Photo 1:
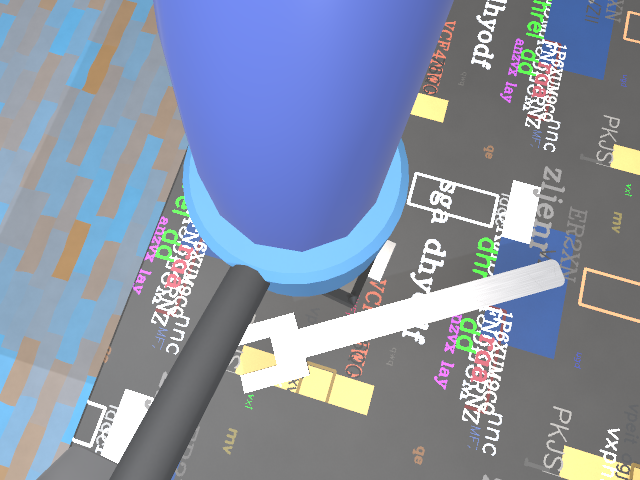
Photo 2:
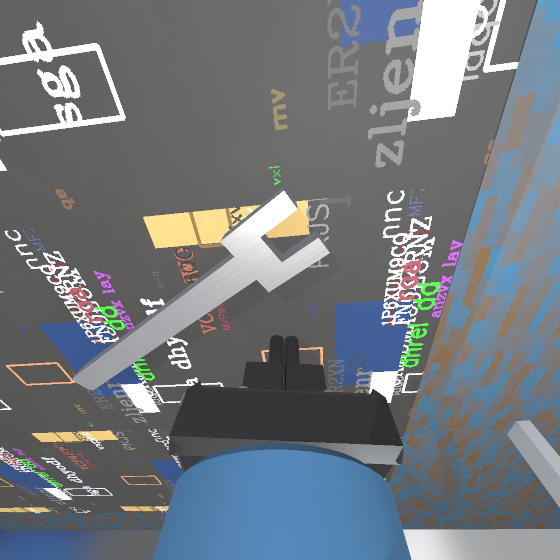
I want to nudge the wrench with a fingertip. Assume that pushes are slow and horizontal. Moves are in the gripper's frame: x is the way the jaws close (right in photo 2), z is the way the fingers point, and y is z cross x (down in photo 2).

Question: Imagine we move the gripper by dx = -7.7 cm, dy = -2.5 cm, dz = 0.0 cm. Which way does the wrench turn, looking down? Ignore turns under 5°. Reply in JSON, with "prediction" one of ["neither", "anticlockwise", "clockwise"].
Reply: {"prediction": "neither"}

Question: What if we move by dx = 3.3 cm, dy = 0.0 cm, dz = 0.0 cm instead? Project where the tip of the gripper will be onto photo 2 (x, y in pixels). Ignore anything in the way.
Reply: (337, 344)
